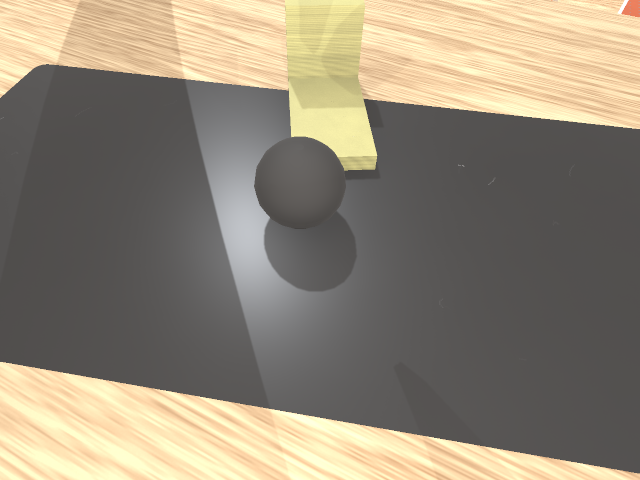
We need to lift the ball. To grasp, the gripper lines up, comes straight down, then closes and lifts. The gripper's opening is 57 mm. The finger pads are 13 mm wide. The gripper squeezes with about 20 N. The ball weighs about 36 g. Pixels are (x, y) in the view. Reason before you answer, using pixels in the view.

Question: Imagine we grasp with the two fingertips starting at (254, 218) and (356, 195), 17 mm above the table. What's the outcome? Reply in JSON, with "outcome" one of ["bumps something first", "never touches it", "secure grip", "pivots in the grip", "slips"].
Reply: Way in: clear.
The fingers overlap it by 31 mm from their tips.
Width at the pads: 47 mm
Once gripped, the pads press on it about 20° from head-on.
Weight: about 36 g
Center of mass: (300, 183), 11 mm horizontally from the middle of where it's gripped
The pads can hold that.
Answer: {"outcome": "secure grip"}
